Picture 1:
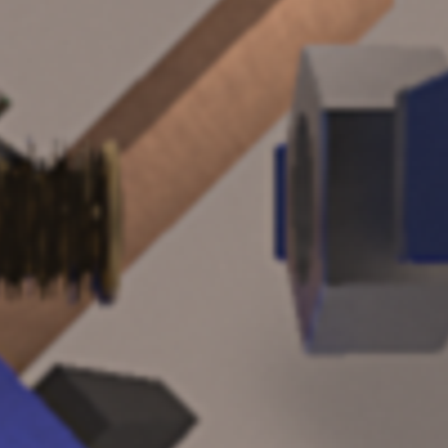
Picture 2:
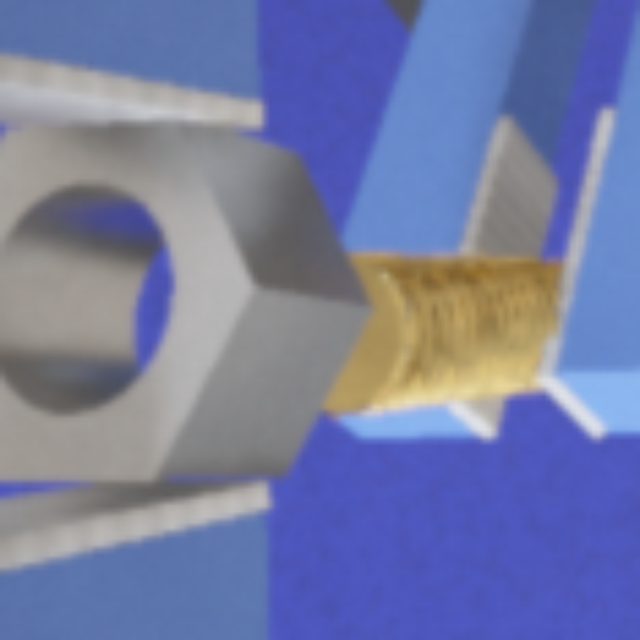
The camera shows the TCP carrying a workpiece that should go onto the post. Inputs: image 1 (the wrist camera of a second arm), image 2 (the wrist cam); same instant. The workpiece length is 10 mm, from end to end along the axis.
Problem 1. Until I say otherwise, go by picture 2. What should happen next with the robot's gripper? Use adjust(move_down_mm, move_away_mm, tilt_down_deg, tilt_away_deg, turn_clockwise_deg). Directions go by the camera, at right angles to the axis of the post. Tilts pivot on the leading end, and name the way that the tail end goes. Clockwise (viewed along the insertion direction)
adjust(1.5, 1.7, 7, 0, 0)

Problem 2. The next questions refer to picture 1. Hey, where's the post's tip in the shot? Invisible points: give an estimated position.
[115, 223]

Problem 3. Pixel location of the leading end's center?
[301, 200]

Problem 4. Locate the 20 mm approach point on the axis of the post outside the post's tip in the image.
[388, 223]

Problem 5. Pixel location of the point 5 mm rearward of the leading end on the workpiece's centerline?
[370, 199]

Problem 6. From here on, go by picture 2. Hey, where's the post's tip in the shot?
[335, 334]

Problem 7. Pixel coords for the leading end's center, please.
[217, 317]

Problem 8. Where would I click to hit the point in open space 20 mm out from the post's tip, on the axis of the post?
[100, 347]

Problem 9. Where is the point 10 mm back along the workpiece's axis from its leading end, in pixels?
[79, 297]

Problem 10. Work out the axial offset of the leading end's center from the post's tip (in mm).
13.0

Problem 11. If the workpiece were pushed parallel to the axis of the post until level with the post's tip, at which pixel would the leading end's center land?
[354, 312]

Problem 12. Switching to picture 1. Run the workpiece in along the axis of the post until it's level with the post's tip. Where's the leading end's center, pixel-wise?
[117, 199]

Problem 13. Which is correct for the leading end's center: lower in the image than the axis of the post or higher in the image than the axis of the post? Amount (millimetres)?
1.7 mm higher
